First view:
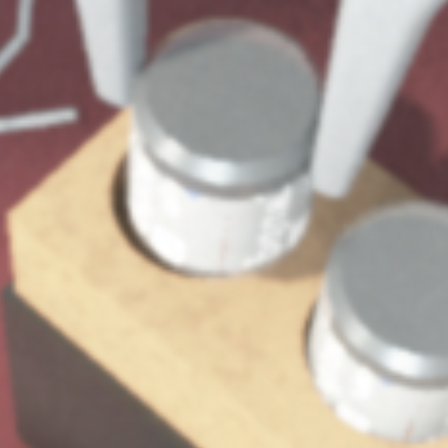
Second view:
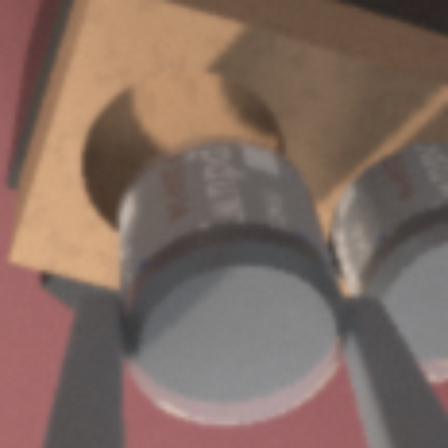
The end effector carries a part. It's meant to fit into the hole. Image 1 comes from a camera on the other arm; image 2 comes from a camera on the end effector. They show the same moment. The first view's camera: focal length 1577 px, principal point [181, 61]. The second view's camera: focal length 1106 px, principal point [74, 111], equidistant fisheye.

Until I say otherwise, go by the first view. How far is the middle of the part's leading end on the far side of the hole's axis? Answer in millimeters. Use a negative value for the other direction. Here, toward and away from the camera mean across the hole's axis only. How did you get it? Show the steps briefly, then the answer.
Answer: The first view: leading end at [219, 206], hole at [204, 194]
The second view: leading end at [215, 215], hole at [183, 165]
Let g be the gap along the axis, d the offset away from the first view's camera, and s the offset to the right in the first view
s ≈ 2.6 mm
In the first view it looks -1.5 mm out along the axis: 0.52 g + 0.86 d - 0.01 s = -1.5
In the second view it looks 7.8 mm out along the axis: 0.48 g - 0.87 d - 0.15 s = 7.8
Solving: g = 6.7 mm, d = -5.7 mm
Final answer: -5.7

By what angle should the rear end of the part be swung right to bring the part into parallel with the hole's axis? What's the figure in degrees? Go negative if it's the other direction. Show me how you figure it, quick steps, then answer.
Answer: Leading end at [219, 206]
30 mm back along its center line: [231, 96]
If it were straight, that would be at [231, 96]
The difference has a component of 0.0 px left
At about 7.15 px/mm, that's 0.0 / 7.15 = 0.0 mm
Its rear end leans asin(0.0 / 30) = 0° that way
Final answer: 0

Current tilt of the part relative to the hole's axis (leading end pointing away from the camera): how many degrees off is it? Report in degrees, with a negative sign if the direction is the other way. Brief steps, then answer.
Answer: If it were straight, the part would be seen about 31° from end-on
It's seen about 31° from end-on
Its rear end leans 31 - 31 = 0°
Final answer: 0
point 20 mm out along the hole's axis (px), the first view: [210, 126]
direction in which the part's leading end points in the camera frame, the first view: [-0.04, 0.59, 0.81]
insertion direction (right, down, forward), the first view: [-0.04, 0.59, 0.81]
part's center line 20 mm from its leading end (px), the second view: [229, 294]
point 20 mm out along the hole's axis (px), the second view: [194, 237]
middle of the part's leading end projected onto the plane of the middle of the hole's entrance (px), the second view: [211, 192]
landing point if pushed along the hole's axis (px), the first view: [217, 227]

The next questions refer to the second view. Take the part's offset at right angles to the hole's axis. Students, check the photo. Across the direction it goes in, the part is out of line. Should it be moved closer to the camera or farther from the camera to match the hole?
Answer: Closer

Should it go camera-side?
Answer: Yes.
